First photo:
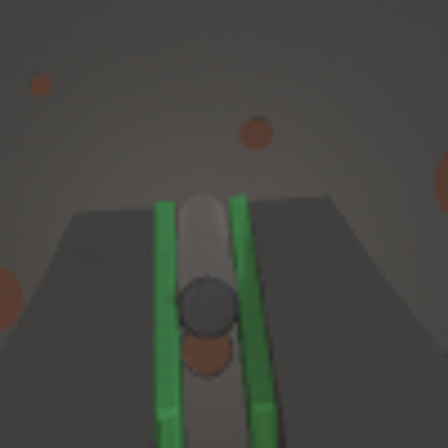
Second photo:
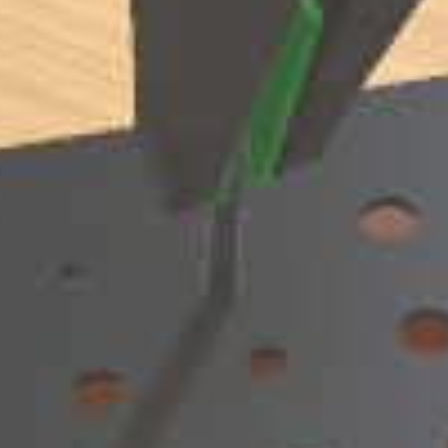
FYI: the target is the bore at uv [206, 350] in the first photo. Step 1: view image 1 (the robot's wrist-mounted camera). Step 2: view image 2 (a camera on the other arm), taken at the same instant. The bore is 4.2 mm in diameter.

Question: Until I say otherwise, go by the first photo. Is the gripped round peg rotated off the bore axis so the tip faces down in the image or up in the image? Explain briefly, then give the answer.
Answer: Tip at (201, 217)
30 mm back along its center line: (205, 274)
If it were straight, that would be at (200, 205)
The difference has a component of 69.0 px down in the image
At about 14.14 px/mm, that's 69.0 / 14.14 = 4.9 mm
Its back end leans asin(4.9 / 30) = 9° that way, so its tip points up in the image
Final answer: up
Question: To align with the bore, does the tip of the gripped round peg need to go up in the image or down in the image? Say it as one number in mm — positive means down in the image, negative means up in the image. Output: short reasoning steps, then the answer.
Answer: Tip at (201, 217), bore at (206, 350)
Gap along the axis ≈ 0.4 mm
Pushed straight in, it lands at (201, 217)
Its miss has a component of 132.5 px up in the image
Scale that way ≈ 11.45 px/mm
Offset = 132.5 / 11.45 = 11.6 mm
Final answer: 11.6
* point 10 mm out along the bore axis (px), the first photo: (206, 355)
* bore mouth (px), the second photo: (265, 359)
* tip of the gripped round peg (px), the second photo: (220, 294)
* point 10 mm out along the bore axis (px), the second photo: (262, 297)
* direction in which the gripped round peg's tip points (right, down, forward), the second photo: [-0.06, 0.47, 0.88]
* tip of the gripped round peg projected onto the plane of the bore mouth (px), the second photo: (220, 296)
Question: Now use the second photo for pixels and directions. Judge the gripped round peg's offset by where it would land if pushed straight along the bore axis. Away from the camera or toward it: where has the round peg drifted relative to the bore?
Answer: Away from it
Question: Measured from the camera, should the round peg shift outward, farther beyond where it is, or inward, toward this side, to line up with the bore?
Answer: Inward
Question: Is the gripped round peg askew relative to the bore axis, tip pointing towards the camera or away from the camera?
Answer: away
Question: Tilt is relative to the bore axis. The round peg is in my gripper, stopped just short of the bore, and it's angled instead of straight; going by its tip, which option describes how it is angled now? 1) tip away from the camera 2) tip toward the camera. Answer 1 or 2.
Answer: 1
